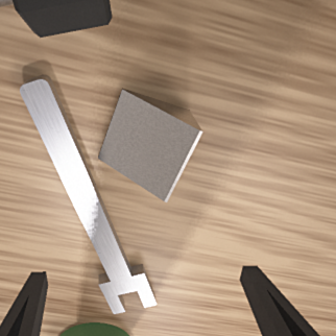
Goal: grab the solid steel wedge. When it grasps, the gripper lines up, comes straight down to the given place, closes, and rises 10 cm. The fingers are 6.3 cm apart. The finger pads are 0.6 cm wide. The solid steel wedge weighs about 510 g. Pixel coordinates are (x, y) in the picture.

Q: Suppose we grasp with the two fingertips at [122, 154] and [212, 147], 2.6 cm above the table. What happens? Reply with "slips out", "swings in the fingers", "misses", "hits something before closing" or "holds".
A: slips out
